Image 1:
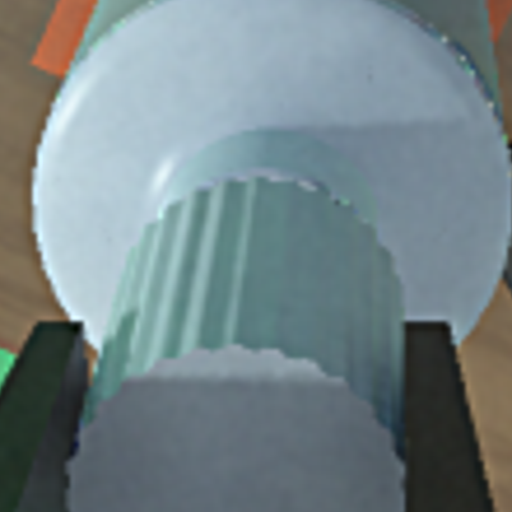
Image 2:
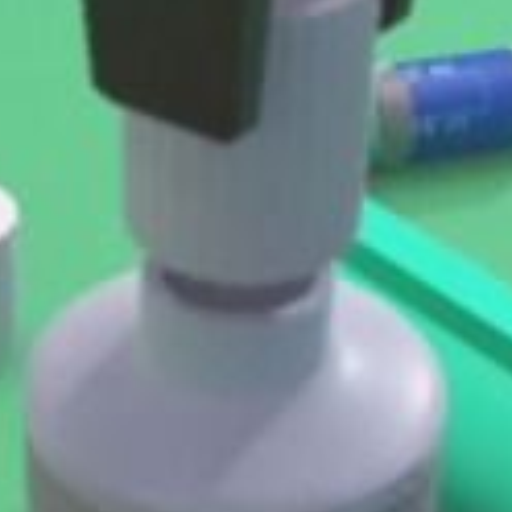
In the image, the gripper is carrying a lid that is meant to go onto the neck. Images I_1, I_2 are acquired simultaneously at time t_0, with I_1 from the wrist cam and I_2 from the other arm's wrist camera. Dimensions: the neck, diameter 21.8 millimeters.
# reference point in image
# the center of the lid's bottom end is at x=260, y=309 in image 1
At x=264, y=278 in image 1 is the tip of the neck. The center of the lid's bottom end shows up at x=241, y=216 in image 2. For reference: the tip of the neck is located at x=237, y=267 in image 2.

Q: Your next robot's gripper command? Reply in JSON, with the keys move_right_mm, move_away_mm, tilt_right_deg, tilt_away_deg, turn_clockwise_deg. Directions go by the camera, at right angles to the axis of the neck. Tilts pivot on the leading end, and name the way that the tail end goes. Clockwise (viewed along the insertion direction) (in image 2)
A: {"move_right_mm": -0.2, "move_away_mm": 0.1, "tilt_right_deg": 0, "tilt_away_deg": 0, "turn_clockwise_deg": 0}
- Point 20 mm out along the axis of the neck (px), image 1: x=250, y=387
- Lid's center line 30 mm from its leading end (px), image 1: x=237, y=496
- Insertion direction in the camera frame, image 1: [0.00, -0.24, 0.97]
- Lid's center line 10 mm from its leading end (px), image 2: x=245, y=137
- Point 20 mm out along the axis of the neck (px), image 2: x=244, y=110
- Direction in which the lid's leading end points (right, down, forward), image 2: [0.00, 0.84, 0.54]
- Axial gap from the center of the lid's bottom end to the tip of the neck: 7 mm
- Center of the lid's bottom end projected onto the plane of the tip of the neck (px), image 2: x=239, y=268
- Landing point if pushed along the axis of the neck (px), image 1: x=264, y=275
